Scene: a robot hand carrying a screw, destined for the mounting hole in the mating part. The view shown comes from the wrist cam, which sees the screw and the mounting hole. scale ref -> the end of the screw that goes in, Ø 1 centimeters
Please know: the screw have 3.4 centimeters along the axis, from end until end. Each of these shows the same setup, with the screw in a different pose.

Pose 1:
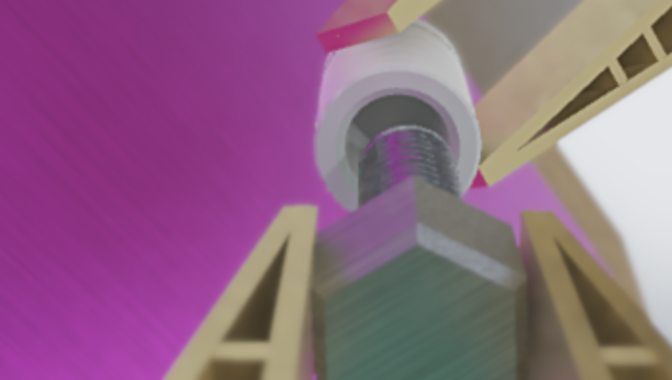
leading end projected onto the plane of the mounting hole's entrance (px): [407, 162]
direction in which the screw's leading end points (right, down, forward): [-0.03, -0.17, 0.99]
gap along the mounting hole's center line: 2.0 mm

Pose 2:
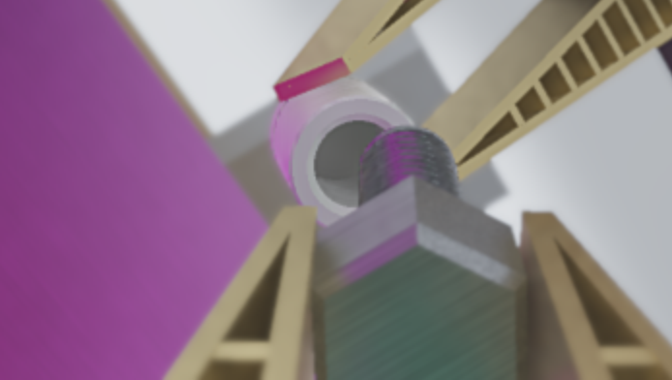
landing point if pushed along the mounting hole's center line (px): [360, 124]
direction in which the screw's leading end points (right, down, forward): [-0.03, -0.17, 0.99]
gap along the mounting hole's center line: 27.1 mm

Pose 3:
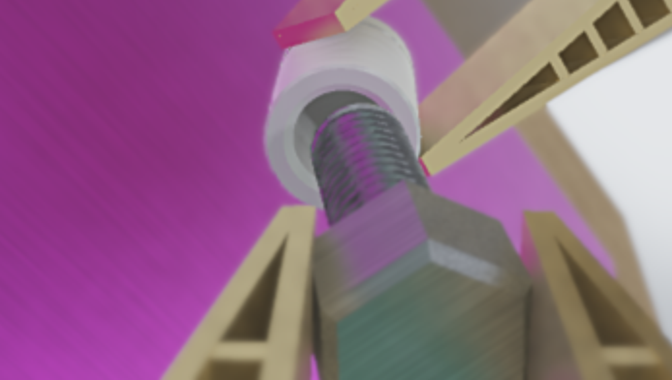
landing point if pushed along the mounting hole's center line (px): [360, 112]
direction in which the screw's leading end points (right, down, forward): [-0.20, -0.26, 0.94]
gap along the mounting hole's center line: 10.7 mm

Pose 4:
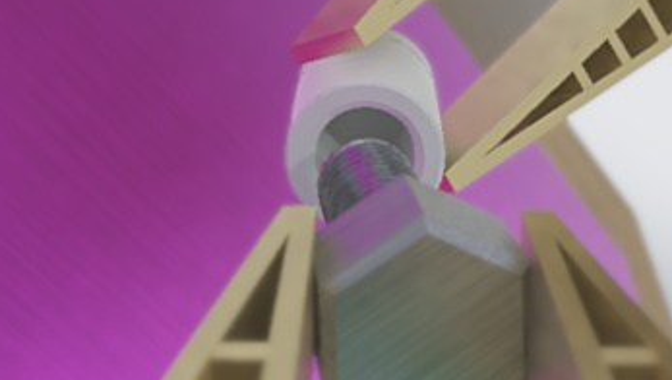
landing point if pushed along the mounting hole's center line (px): [365, 158]
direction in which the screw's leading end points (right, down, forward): [-0.18, -0.11, 0.98]
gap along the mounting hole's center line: 7.3 mm

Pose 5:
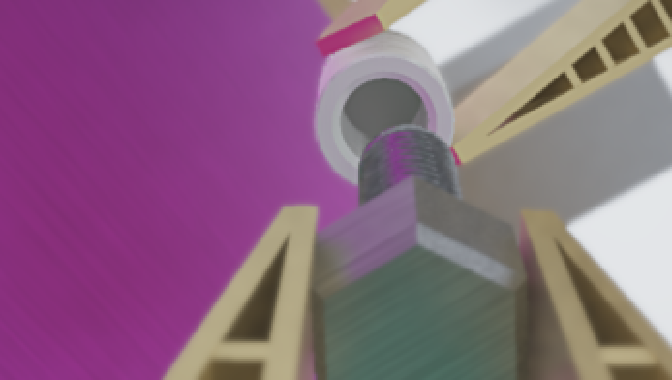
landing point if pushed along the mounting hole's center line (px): [398, 118]
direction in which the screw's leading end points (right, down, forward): [-0.03, -0.17, 0.99]
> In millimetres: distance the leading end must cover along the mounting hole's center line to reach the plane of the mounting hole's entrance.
Unclear when looking along the axis: probably 18 to 34 mm. A side view would help.

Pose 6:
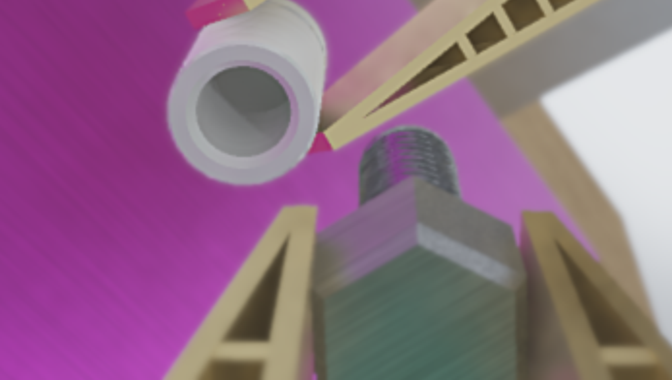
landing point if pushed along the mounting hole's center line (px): [403, 117]
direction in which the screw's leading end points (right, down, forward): [-0.03, -0.17, 0.99]
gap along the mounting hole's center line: 15.9 mm

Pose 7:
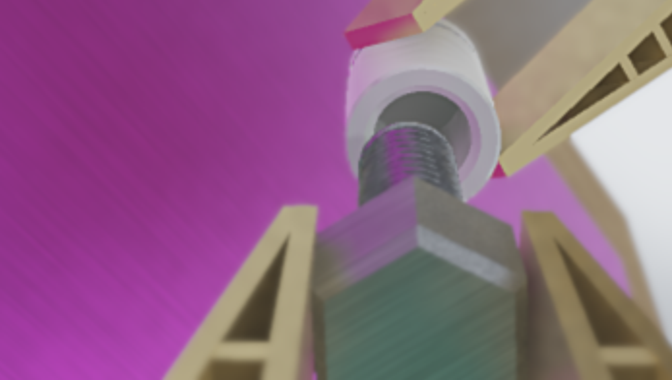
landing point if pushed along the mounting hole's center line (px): [405, 133]
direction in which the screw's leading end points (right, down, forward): [-0.03, -0.18, 0.98]
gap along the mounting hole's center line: 9.6 mm

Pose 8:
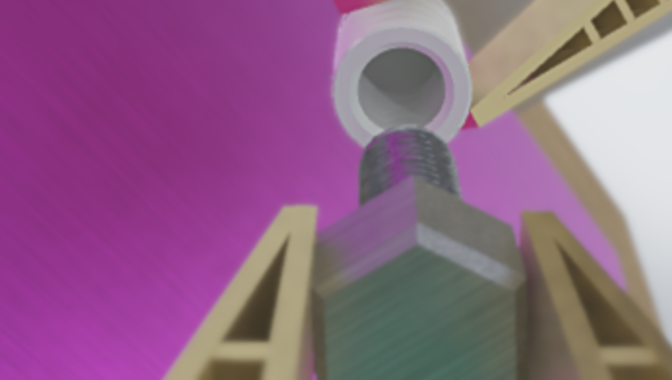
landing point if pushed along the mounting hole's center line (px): [401, 92]
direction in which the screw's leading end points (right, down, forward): [-0.03, -0.17, 0.99]
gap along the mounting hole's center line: 25.0 mm
